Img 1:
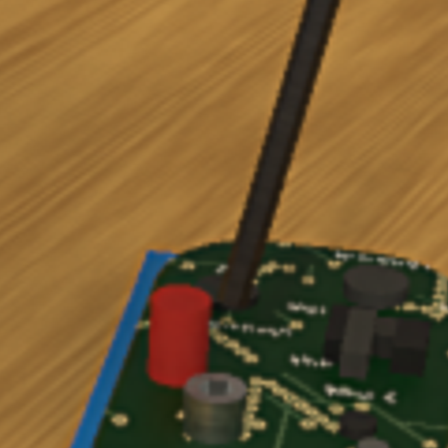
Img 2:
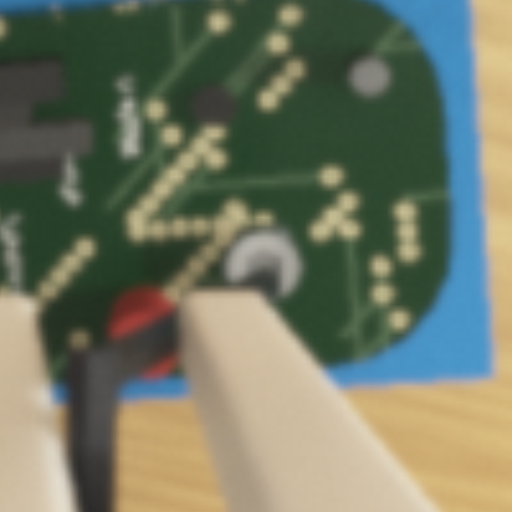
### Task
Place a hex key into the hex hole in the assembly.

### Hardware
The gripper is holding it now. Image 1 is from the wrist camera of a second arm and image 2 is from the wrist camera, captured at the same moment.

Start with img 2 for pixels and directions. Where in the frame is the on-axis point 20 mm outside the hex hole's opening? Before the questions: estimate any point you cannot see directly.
(274, 326)
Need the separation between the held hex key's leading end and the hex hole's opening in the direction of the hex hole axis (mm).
9.8 mm
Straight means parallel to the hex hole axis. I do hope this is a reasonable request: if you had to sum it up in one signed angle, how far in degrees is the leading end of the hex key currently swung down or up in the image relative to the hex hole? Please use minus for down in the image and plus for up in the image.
-10°
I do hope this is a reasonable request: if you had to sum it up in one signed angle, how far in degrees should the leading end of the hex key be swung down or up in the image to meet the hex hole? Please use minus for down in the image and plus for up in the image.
+10°
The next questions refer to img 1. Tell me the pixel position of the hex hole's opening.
(216, 387)
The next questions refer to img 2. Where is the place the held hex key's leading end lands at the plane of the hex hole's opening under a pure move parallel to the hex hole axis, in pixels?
(260, 256)
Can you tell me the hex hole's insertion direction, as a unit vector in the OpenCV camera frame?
[0.19, -0.20, 0.96]
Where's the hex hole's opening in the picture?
(263, 267)
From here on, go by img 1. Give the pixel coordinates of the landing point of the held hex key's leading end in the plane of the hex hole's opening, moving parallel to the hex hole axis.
(226, 388)
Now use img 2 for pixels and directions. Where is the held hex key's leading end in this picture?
(265, 284)
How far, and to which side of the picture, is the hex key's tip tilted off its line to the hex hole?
10° to the right
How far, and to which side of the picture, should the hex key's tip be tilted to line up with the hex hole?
10° to the left
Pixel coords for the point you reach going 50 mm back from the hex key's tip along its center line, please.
(175, 331)
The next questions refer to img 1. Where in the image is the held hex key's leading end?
(231, 303)
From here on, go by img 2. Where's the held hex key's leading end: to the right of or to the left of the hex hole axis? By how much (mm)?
left, 0.3 mm
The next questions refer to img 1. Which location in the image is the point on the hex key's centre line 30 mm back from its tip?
(316, 21)
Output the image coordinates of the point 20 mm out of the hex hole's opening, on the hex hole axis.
(226, 210)
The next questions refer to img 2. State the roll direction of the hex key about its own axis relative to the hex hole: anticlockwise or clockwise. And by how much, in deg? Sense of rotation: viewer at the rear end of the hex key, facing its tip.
Unclear from this view: probably between 26° clockwise and 7° anticlockwise. A closer look or another angle would help.
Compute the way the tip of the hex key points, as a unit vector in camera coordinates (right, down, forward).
[0.35, -0.01, 0.94]
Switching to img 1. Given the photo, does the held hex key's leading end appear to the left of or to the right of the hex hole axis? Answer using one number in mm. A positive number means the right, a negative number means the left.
1.0
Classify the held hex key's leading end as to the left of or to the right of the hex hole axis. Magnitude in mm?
right, 1.0 mm
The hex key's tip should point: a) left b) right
b
